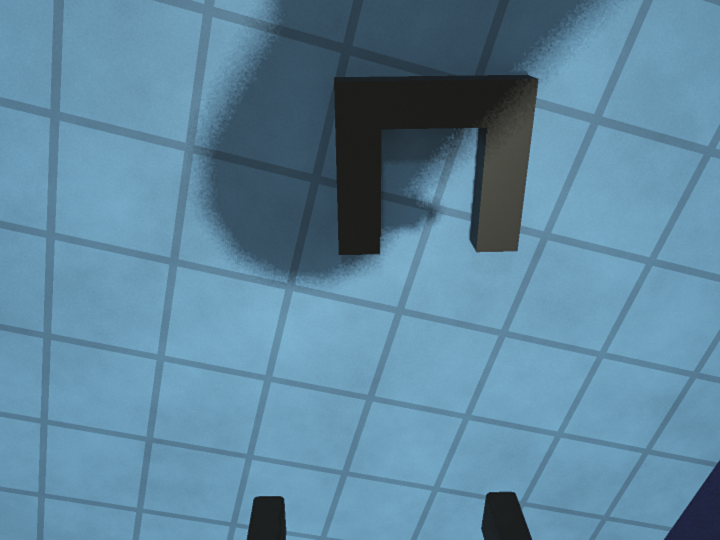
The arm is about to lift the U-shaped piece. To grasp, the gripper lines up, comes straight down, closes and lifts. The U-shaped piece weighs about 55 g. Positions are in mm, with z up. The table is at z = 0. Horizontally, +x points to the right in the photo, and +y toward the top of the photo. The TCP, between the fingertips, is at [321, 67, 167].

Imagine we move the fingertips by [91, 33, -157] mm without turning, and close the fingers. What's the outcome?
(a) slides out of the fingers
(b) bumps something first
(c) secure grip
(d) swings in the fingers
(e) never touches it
b

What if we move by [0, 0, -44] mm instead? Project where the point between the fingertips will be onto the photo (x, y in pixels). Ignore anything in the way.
[373, 390]

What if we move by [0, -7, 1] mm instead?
[384, 536]

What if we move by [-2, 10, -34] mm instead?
[370, 383]

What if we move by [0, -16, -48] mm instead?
[372, 423]

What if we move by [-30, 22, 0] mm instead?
[244, 437]
